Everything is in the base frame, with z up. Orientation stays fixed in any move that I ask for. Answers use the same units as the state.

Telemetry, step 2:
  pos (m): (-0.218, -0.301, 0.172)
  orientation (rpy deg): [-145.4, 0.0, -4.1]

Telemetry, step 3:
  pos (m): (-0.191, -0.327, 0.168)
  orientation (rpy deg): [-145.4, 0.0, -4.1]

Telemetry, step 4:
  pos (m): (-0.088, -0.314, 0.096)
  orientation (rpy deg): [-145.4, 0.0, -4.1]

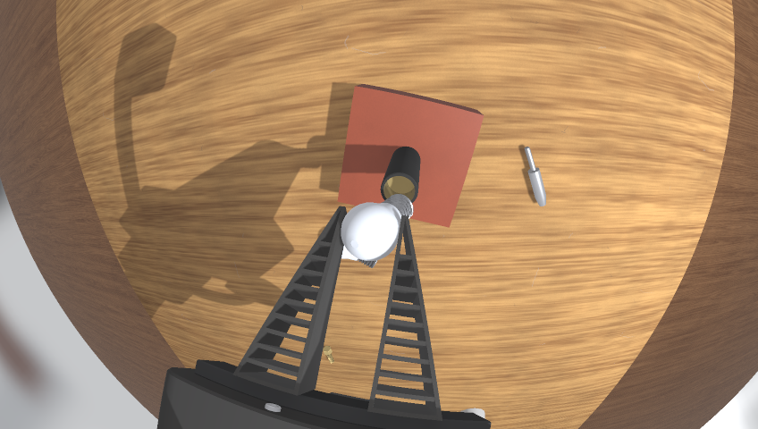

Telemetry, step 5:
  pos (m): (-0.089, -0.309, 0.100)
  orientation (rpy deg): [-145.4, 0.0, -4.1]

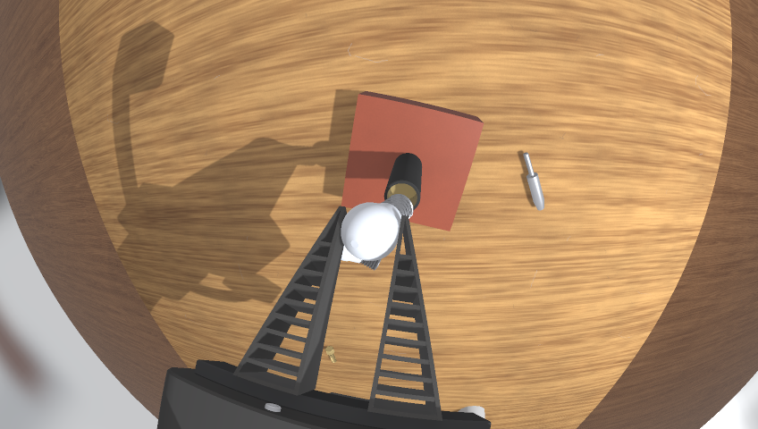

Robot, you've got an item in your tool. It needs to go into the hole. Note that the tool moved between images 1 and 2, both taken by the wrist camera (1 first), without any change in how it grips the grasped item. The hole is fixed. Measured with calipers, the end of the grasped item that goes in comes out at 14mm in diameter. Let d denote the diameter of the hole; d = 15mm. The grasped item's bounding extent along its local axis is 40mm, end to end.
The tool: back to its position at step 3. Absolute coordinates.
(-0.191, -0.327, 0.168)

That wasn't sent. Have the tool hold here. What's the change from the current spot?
(0.000, 0.000, 0.000)
